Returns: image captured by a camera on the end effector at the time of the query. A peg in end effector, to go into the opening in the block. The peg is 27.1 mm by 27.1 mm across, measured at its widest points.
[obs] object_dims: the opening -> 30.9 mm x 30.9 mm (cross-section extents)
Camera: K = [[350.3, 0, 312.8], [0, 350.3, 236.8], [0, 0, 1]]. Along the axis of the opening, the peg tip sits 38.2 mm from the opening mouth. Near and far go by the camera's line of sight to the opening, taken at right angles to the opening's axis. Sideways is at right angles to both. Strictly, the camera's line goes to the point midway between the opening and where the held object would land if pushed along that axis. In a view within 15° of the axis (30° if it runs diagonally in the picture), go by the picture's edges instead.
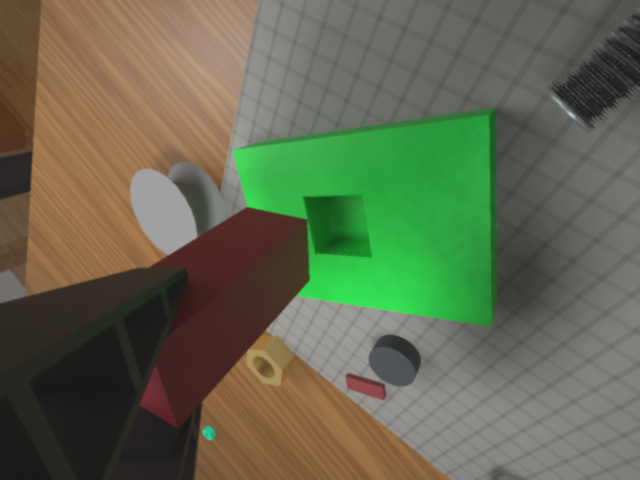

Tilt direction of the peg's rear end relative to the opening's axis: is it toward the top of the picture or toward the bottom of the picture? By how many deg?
down, 3°

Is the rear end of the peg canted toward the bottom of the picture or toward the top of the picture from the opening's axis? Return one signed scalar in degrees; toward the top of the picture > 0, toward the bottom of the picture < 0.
-3

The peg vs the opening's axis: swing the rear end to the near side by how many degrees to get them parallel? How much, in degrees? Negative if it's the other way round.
-1

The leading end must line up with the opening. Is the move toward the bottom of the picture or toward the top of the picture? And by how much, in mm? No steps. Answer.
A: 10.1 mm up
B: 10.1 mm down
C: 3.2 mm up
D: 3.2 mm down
B

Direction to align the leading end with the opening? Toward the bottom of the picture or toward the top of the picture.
down

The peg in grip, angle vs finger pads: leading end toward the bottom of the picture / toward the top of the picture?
up

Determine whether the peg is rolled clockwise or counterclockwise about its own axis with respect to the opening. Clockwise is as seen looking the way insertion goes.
clockwise
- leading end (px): [278, 243]
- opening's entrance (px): [337, 227]
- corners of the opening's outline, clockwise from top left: [304, 197], [362, 195], [371, 258], [316, 254]
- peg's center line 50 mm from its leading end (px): [183, 323]
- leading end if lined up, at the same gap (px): [293, 264]
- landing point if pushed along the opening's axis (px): [325, 209]
